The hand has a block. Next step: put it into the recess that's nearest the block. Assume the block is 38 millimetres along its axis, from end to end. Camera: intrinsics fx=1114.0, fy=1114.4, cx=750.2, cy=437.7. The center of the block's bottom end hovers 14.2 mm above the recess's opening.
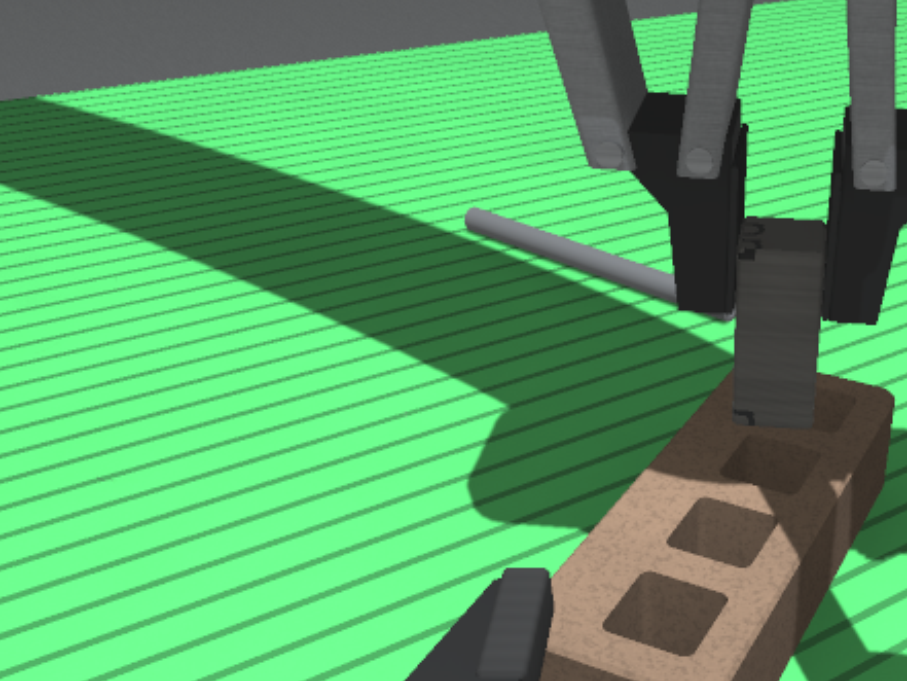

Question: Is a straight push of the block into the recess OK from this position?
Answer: Not yet. Twist the block 18 degrees clockwise, as seen from its upper end. Then slide it straight in.
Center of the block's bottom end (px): (773, 407)
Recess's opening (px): (771, 463)
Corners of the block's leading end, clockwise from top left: (740, 386), (810, 390), (808, 429), (735, 424)
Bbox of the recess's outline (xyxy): [716, 433, 823, 496]
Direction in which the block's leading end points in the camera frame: [-0.03, 0.83, 0.56]
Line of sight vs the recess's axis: 55 degrees
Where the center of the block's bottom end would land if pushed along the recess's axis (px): (770, 464)
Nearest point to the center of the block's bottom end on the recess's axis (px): (774, 406)
